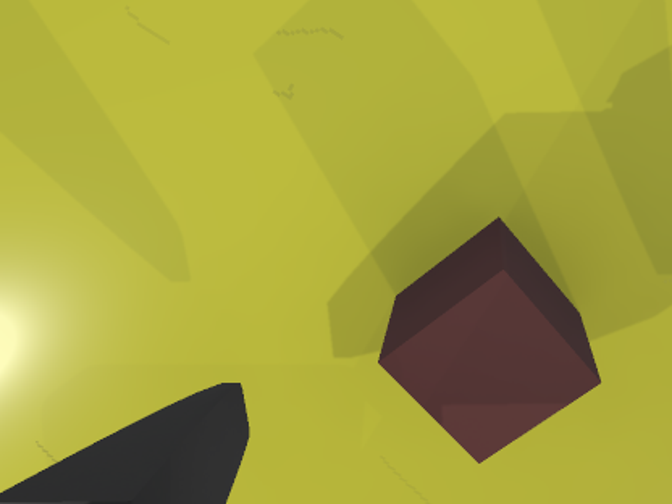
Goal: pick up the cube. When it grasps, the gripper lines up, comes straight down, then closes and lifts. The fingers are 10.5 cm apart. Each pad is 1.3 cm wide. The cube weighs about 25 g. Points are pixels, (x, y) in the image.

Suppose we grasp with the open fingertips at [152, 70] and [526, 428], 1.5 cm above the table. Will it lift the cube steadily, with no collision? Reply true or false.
true
